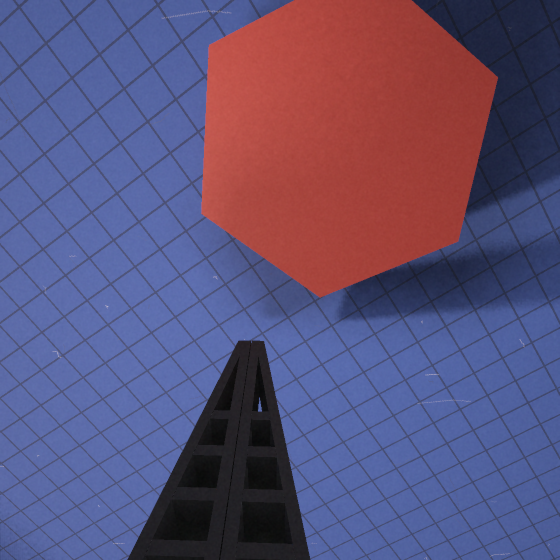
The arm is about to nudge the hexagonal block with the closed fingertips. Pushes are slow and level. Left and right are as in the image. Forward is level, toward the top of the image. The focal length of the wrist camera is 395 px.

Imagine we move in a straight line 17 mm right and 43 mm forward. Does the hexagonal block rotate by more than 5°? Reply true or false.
false

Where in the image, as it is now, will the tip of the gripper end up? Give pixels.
(312, 212)

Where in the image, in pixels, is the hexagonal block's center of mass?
(334, 150)

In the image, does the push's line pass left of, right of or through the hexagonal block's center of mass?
Through it

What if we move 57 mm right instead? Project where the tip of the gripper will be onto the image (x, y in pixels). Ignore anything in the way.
(448, 362)

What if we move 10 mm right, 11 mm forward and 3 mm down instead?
(287, 322)
